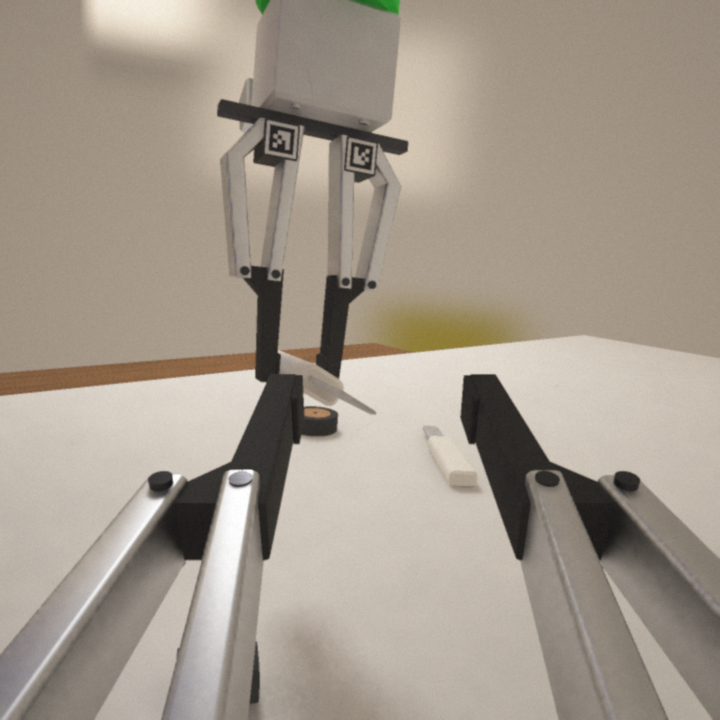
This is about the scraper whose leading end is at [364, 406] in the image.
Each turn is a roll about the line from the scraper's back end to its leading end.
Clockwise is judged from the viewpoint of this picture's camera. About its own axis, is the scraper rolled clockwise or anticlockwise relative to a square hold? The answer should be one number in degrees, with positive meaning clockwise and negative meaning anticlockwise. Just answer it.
28.1
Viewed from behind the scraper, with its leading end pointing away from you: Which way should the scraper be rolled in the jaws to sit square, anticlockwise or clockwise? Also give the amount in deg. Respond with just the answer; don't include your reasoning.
clockwise, 28.1 deg
